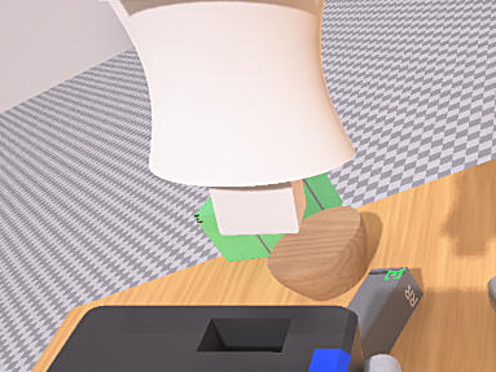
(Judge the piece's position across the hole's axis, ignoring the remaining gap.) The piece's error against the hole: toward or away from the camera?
Away
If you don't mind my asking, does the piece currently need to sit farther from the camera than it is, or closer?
closer
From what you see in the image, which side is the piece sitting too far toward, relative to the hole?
The right
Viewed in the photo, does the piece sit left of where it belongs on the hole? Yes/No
No
